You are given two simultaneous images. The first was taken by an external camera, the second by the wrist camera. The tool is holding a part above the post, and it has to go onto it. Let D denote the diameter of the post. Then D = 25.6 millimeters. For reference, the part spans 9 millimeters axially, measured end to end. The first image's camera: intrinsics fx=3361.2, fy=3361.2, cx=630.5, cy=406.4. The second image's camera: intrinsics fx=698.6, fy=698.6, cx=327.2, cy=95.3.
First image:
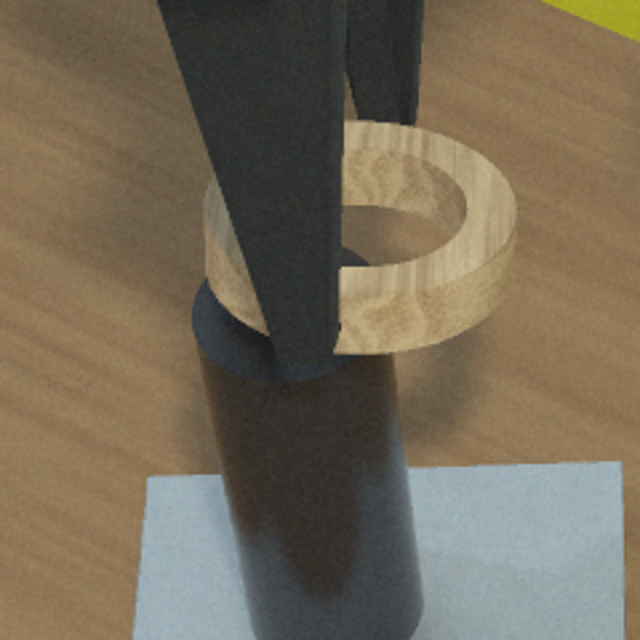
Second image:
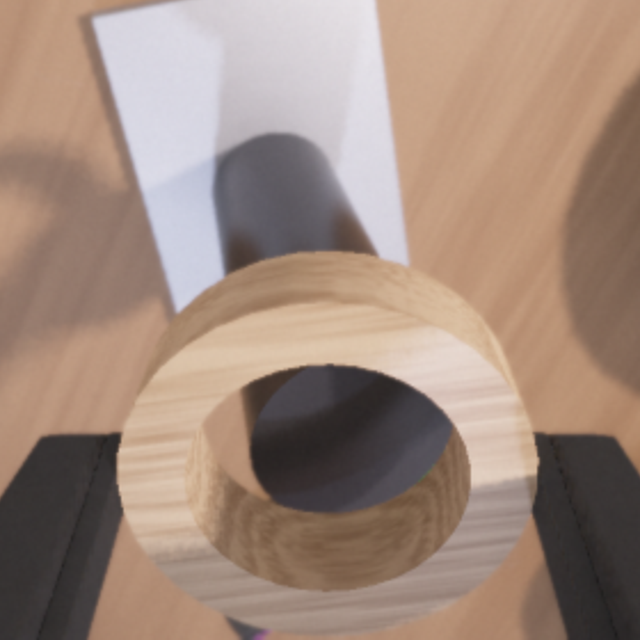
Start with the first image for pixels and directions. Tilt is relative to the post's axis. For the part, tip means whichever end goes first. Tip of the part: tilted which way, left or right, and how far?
7° to the left

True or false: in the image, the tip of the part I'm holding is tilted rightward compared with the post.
False

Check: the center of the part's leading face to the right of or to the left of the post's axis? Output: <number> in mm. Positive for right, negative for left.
10.0

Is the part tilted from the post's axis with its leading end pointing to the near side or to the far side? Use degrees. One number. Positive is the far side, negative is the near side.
-11

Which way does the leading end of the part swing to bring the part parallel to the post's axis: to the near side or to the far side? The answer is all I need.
Far side

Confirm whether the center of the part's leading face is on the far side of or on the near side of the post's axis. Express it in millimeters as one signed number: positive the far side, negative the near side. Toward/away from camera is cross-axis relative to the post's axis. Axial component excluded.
1.6

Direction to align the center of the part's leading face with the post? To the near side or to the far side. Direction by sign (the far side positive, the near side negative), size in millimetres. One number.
-1.6
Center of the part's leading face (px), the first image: [360, 263]
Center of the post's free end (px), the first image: [289, 309]
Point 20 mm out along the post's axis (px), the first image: [272, 202]
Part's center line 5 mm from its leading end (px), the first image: [360, 232]
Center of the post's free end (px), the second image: [355, 436]
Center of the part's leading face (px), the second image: [327, 414]
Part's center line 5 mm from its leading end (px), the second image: [327, 450]
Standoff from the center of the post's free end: 4.9 mm
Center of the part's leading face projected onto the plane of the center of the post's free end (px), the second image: [318, 382]
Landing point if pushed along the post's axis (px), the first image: [363, 289]
